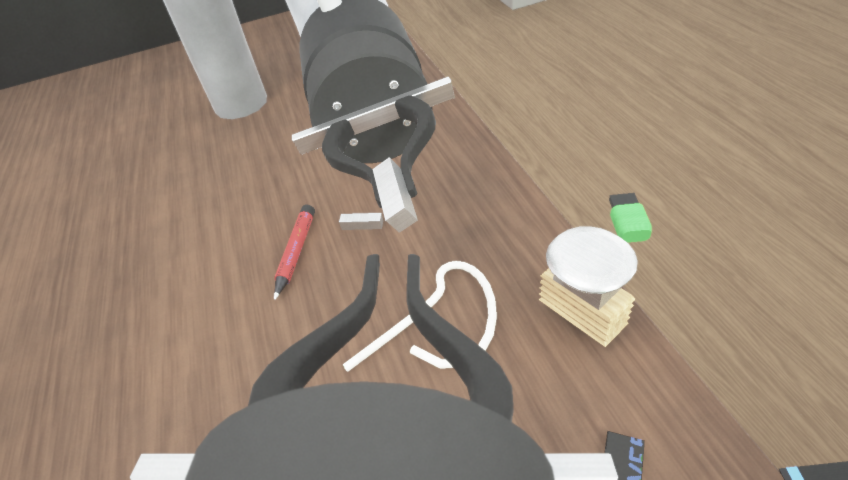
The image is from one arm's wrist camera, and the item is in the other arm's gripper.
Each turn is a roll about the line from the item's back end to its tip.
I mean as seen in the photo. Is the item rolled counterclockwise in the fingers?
Yes

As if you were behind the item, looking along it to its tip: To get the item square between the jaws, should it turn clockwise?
No

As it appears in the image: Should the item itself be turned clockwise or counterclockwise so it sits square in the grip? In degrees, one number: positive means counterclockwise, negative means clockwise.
-19

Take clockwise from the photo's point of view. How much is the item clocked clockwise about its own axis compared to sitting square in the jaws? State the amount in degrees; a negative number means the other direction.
-19
